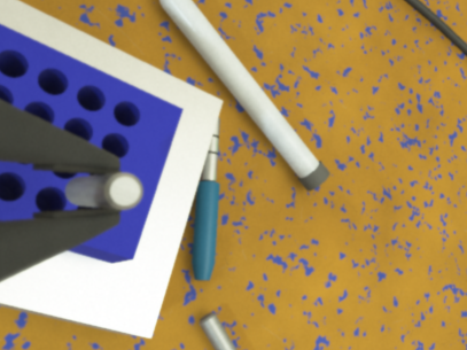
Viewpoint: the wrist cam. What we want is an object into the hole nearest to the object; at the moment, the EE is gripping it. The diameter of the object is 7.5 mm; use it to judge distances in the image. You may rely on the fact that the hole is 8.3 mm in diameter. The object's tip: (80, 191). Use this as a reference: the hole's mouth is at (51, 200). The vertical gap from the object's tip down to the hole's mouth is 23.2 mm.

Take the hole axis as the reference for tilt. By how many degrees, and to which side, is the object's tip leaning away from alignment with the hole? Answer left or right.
1.6 degrees, right
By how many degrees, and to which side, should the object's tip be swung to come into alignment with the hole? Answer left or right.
1.6 degrees, left
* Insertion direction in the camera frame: [-0.61, 0.15, 0.78]
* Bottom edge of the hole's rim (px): (49, 215)
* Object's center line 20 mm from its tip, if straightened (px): (101, 178)
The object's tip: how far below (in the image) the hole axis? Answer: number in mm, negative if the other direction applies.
+0.5
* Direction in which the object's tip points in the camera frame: [-0.58, 0.00, 0.82]
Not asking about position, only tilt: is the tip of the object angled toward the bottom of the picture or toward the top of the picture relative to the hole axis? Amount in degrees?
9.1° up
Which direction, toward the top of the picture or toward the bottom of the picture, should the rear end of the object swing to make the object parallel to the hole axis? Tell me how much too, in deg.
9.1° up
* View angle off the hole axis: 13.7°
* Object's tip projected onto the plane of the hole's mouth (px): (60, 203)
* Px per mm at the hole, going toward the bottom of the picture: 3.4
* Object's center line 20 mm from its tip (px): (97, 191)
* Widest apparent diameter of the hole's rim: 32 px
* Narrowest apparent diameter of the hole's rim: 28 px
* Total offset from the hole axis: 2.4 mm
